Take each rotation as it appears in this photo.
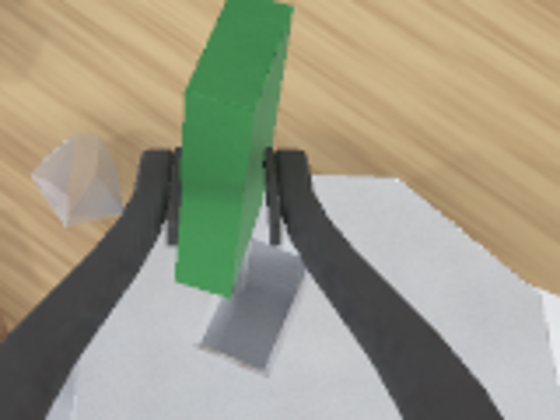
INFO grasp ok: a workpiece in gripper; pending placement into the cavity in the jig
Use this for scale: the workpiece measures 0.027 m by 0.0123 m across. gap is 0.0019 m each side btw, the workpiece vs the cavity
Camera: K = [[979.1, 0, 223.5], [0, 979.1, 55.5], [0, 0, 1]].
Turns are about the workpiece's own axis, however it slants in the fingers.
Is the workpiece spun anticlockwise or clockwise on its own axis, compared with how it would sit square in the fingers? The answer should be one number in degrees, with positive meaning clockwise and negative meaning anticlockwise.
17

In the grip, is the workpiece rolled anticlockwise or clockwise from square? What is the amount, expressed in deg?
clockwise, 17°
